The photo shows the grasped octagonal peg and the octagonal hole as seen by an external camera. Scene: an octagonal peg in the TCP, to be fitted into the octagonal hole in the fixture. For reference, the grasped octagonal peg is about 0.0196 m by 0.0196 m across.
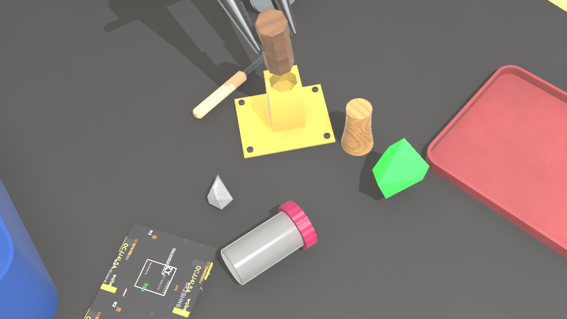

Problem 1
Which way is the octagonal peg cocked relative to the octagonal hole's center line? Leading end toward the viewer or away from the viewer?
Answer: away

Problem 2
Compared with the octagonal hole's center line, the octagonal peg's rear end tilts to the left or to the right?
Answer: left

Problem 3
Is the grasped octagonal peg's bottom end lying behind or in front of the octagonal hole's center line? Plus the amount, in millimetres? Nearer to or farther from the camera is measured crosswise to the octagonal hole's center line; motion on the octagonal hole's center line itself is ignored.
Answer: behind, 0.9 mm

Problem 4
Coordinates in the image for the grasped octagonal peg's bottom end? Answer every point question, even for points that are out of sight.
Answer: (279, 63)

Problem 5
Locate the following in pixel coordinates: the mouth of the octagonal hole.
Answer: (283, 80)

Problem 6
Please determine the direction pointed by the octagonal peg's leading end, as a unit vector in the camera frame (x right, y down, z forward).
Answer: [0.09, 0.32, 0.94]

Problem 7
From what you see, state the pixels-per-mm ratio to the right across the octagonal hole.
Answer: 1.3

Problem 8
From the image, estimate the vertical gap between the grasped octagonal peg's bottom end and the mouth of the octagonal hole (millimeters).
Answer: 19.0 mm

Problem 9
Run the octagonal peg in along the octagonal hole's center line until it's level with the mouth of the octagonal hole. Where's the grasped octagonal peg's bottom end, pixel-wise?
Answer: (281, 80)
